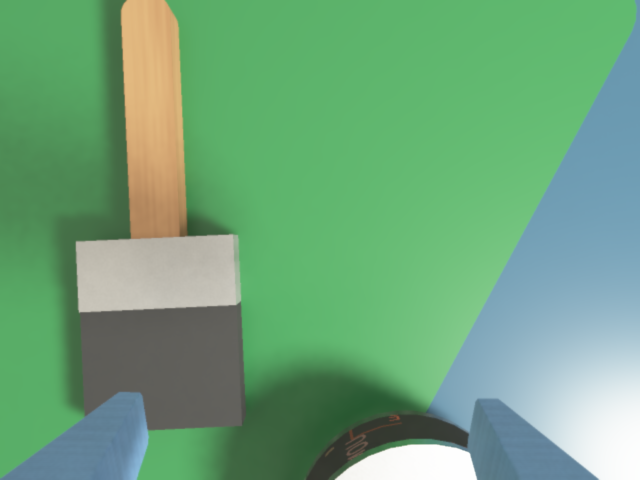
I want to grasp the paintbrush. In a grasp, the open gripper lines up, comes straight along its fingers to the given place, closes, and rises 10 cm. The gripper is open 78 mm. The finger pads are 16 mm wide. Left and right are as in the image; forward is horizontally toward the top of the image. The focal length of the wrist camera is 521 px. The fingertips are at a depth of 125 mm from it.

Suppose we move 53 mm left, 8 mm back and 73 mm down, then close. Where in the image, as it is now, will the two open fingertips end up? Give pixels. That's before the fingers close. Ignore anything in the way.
(65, 373) and (273, 377)

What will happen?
It's held firmly, and lifts cleanly.

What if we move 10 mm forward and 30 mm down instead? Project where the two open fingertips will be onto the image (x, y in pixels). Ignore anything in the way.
(178, 347) and (440, 352)

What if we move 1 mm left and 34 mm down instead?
(178, 379) and (435, 384)

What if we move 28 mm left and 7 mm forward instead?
(29, 387) and (357, 393)

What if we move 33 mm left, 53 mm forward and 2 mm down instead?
(11, 196) and (334, 203)

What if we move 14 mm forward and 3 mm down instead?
(149, 353) and (467, 359)
